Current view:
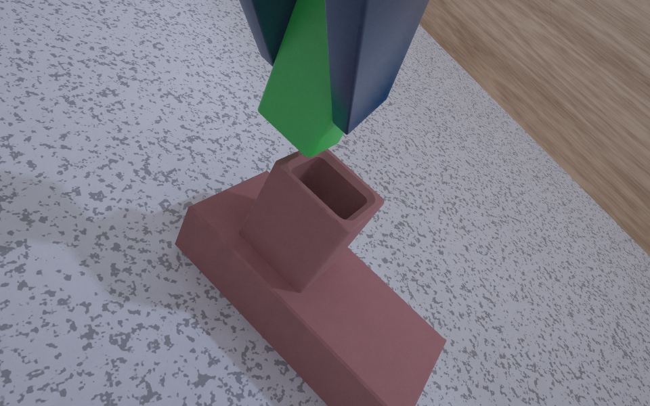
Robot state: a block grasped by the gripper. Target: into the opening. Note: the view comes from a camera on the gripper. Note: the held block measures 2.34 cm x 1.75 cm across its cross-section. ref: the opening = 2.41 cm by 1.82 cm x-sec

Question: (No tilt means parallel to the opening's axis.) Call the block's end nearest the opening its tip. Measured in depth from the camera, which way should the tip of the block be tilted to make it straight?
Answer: Toward the camera
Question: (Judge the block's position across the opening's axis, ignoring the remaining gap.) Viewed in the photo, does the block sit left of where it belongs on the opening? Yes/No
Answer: Yes
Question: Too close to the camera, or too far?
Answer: Too far.
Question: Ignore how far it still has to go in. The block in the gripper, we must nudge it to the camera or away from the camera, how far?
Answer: To the camera, 3.3 mm.
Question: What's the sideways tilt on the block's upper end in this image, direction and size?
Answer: Left, 2°
